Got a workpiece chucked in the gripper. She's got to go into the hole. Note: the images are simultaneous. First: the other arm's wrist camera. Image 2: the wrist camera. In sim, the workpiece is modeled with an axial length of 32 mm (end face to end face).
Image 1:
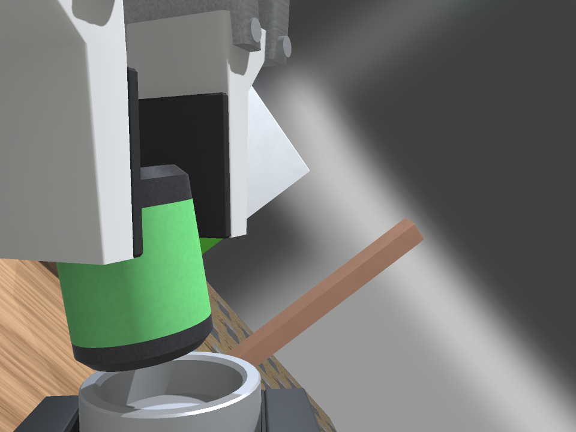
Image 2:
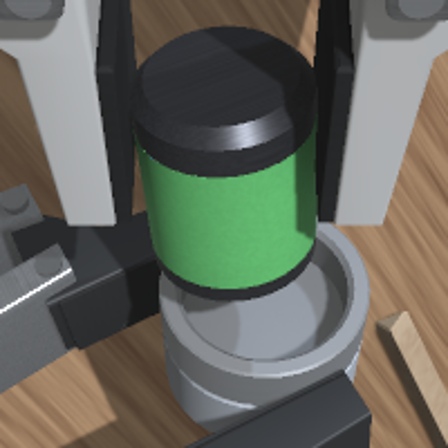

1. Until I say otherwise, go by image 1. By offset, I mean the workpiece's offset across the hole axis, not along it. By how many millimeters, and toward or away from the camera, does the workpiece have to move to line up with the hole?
3 mm away from the camera.

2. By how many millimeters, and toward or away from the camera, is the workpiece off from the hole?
3 mm toward the camera.

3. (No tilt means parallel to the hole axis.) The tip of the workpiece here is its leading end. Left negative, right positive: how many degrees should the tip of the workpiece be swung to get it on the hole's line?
-8°

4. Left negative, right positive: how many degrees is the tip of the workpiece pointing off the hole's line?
8°

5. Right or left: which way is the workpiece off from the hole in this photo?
It's off to the left.

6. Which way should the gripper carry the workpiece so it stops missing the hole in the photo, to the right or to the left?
It should carry it to the right.

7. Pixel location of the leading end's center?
(147, 349)

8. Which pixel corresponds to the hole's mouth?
(172, 378)

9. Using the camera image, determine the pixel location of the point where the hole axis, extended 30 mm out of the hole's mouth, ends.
(168, 217)

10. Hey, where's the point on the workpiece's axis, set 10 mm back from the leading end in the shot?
(138, 295)

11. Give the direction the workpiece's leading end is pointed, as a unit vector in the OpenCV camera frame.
[0.15, 0.99, 0.08]

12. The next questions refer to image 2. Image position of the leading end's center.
(235, 249)

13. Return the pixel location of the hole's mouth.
(264, 285)

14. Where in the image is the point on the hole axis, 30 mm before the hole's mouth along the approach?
(271, 153)

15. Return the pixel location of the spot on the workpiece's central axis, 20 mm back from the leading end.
(226, 147)

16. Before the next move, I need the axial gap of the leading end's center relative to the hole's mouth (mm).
6 mm

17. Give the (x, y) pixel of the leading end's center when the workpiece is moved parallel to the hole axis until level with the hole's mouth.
(235, 274)

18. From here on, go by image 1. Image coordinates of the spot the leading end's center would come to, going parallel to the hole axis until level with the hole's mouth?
(148, 385)
